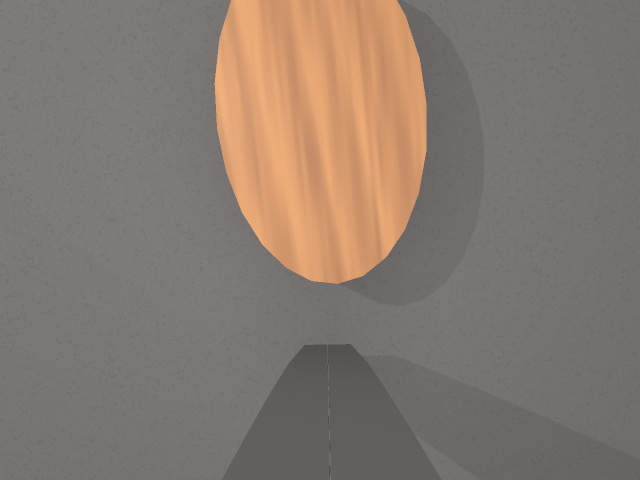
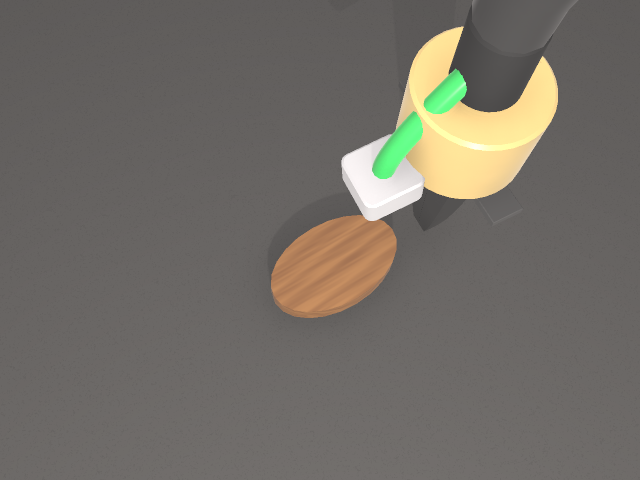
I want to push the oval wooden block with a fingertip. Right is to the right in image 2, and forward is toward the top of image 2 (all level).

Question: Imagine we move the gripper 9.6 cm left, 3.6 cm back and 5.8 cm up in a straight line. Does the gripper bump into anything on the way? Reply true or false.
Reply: false
